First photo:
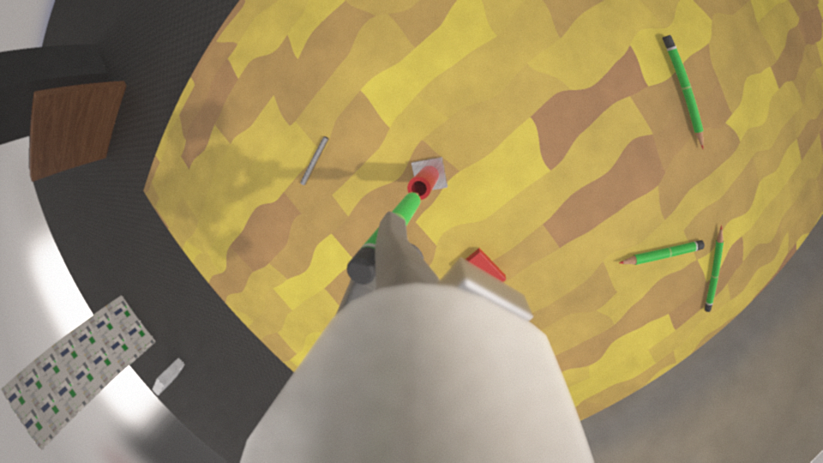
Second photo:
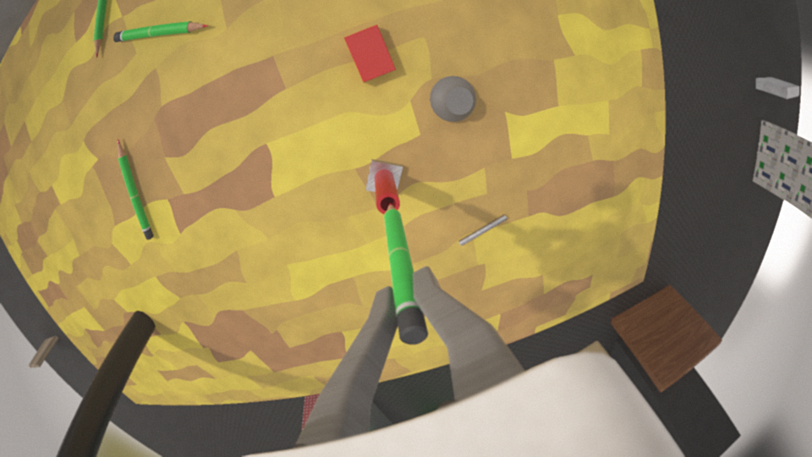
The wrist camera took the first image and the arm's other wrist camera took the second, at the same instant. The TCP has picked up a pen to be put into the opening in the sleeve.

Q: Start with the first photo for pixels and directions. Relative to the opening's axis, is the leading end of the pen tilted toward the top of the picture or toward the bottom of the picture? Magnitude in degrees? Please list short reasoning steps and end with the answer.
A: Leading end at (417, 193)
50 mm back along its center line: (401, 215)
If it were straight, that would be at (401, 215)
The difference has a component of 0.0 px toward the bottom of the picture
At about 1.79 px/mm, that's 0.0 / 1.79 = 0.0 mm
Its tail end leans asin(0.0 / 50) = 0° that way
Answer: 0°
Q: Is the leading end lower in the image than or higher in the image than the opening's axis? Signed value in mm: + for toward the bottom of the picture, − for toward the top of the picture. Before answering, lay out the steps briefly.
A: Leading end at (417, 193), opening at (419, 188)
Gap along the axis ≈ 5.1 mm
Pushed straight in, it lands at (418, 191)
Its miss has a component of 3.4 px toward the bottom of the picture
Scale that way ≈ 1.39 px/mm
Offset = 3.4 / 1.39 = 2.4 mm
Answer: 2.4
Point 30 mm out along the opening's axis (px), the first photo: (410, 199)
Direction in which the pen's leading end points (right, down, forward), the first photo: [0.19, -0.35, 0.92]
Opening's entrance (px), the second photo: (388, 204)
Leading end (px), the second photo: (390, 204)
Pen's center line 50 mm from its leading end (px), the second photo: (397, 243)
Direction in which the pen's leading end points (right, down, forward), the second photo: [-0.12, -0.48, 0.87]
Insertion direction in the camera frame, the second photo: [-0.12, -0.48, 0.87]
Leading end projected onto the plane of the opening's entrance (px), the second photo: (389, 201)
